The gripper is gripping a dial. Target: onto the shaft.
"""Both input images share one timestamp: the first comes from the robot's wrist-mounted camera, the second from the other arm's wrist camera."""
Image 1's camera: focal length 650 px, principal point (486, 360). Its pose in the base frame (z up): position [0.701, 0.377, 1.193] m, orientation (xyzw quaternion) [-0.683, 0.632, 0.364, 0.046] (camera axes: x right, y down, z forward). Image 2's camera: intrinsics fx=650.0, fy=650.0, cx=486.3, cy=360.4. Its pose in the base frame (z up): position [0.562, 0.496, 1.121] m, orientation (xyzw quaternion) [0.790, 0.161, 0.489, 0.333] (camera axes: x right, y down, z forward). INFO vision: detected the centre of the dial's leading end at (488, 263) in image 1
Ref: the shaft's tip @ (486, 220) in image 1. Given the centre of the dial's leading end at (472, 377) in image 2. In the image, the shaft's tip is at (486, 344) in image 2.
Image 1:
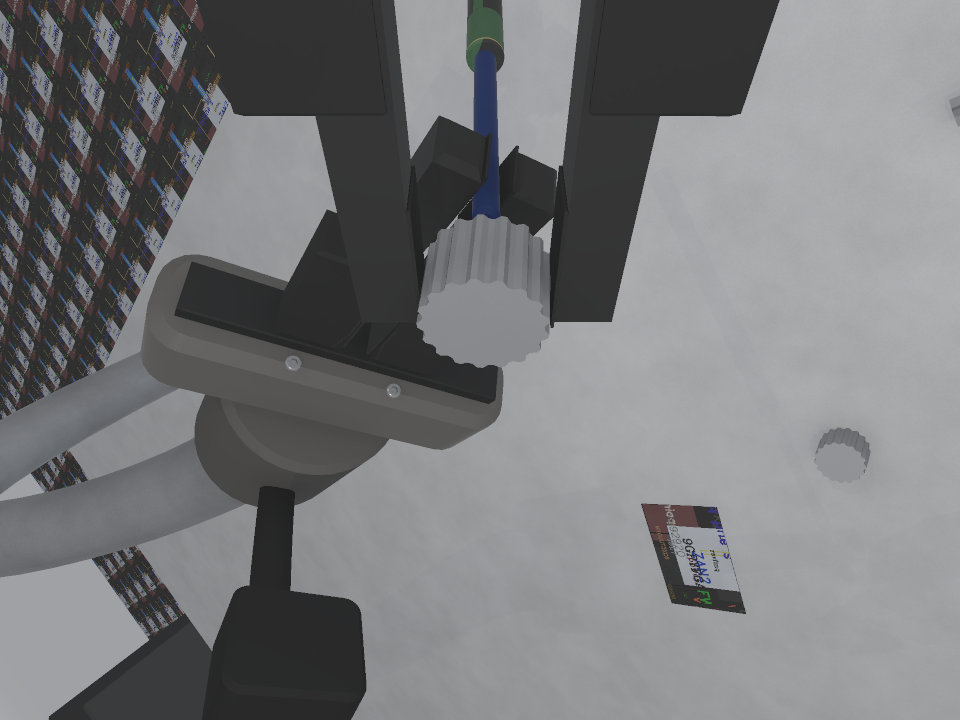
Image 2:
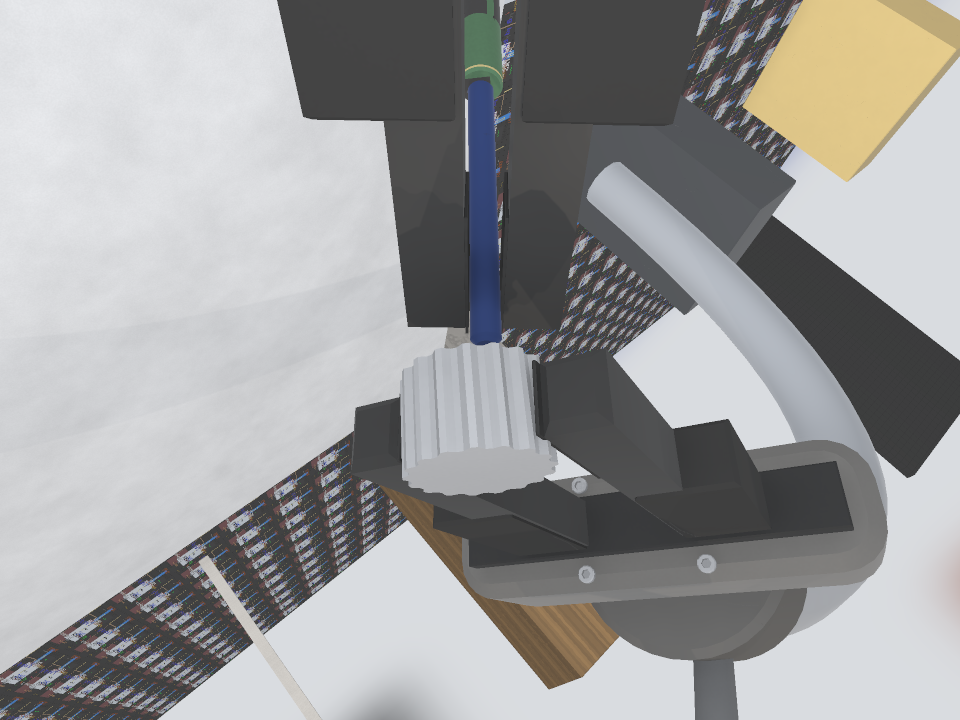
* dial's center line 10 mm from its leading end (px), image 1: (485, 298)
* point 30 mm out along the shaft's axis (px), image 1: (486, 331)
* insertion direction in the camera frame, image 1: [0.00, -0.79, 0.61]
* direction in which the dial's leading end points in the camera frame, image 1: [0.06, -0.78, 0.62]
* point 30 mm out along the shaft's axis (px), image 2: (489, 507)
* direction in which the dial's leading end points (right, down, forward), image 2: [-0.08, -0.89, 0.46]
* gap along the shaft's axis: 8.2 mm
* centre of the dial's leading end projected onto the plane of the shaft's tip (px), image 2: (472, 336)
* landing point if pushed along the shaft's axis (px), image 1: (488, 236)
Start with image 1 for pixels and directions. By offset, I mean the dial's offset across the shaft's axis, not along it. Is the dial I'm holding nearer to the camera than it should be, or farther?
It's farther than it should be.
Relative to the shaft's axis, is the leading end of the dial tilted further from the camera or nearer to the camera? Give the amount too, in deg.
0°
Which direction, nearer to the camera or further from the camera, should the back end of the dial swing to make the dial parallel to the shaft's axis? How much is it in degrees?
0°
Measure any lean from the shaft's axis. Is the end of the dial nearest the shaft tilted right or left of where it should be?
right
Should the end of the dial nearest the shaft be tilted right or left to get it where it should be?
left
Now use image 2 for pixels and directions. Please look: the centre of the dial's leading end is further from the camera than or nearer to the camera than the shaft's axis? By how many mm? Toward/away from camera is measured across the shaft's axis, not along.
3.6 mm nearer
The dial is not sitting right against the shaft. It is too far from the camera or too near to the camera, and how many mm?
Too near to the camera, by 3.6 mm.
